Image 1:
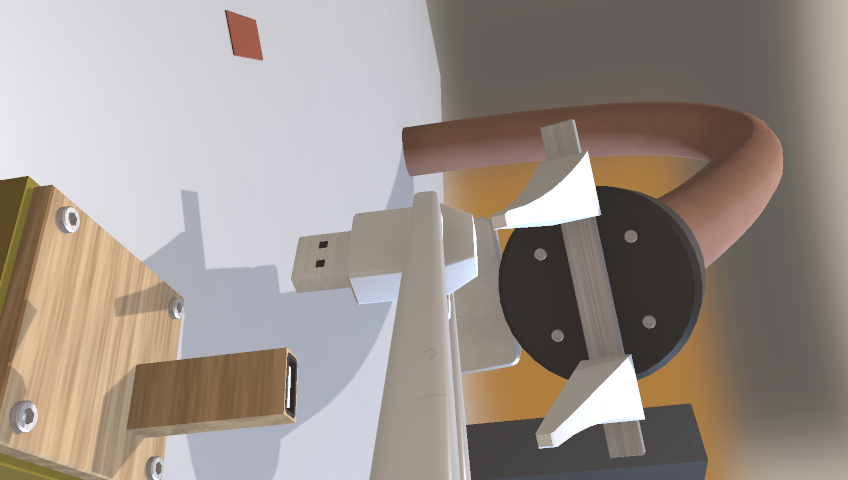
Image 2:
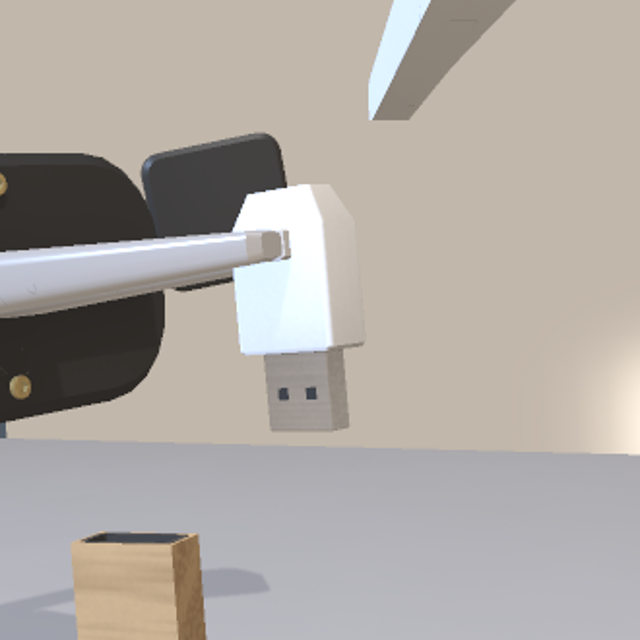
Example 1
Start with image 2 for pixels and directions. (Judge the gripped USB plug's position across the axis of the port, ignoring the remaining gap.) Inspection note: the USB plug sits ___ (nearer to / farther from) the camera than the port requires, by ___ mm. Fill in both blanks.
Farther from, 20.1 mm
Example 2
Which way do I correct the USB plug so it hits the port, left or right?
left
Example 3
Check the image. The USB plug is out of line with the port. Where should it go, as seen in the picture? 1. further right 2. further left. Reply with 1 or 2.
2
